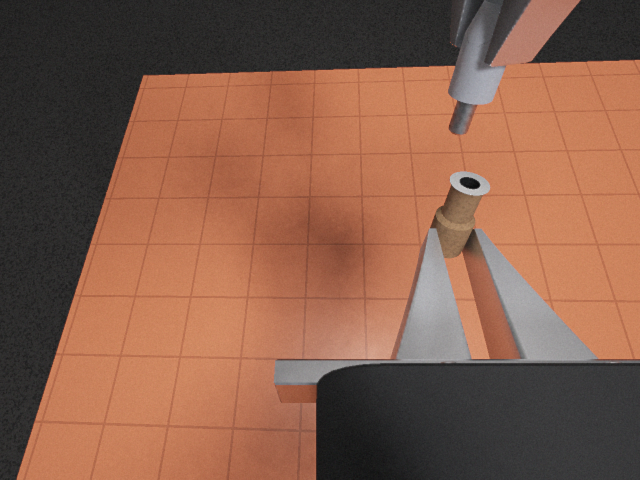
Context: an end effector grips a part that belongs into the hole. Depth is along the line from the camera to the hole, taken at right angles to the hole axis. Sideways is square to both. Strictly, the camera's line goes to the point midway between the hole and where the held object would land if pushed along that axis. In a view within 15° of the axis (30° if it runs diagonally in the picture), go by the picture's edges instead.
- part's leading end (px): (457, 132)
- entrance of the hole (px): (469, 183)
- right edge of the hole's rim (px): (480, 186)
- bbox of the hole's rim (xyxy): [459, 177, 480, 189]
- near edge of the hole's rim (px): (467, 188)
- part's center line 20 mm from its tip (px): (482, 59)
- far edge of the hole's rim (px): (471, 177)
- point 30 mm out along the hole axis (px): (514, 78)
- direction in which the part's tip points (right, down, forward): [-0.04, 0.69, 0.72]
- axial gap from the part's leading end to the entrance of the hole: 10.4 mm
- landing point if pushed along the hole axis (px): (446, 162)
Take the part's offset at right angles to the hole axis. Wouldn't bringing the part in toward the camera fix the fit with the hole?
Yes
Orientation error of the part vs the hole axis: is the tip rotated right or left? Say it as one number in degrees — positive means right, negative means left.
0
